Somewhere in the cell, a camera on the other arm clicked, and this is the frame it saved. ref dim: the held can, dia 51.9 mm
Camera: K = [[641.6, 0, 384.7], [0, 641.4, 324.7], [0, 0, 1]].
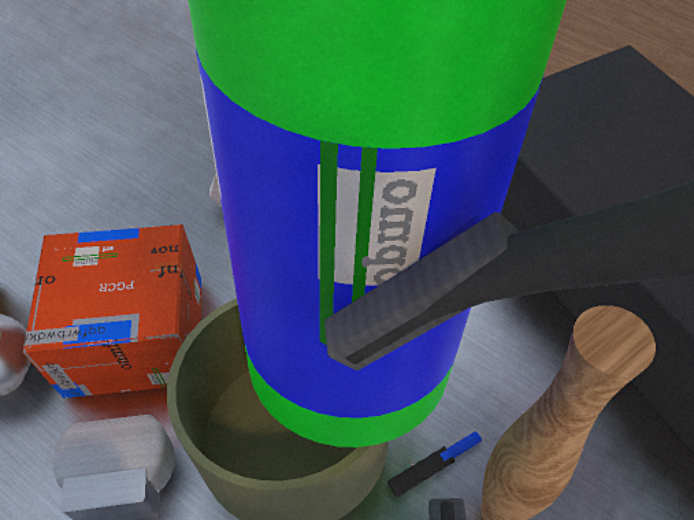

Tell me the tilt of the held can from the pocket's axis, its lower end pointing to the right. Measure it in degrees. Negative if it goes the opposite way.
-3

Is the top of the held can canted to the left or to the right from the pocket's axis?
Right

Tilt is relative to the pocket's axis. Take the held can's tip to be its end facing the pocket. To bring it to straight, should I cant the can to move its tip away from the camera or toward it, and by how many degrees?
Tip away from the camera, 4°

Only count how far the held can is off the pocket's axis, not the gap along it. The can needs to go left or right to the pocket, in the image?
Left

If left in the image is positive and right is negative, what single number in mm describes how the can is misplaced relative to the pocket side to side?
-18.4 mm
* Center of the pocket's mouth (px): (282, 379)
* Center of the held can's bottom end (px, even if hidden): (350, 359)
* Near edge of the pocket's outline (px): (290, 479)
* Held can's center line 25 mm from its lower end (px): (354, 300)
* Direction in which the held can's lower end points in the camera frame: [-0.08, 0.59, 0.80]
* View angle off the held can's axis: 33 degrees
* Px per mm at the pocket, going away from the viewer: 3.3
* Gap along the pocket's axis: 8.7 mm
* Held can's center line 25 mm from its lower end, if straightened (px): (349, 306)
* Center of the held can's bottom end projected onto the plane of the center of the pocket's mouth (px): (350, 374)
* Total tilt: 5 degrees
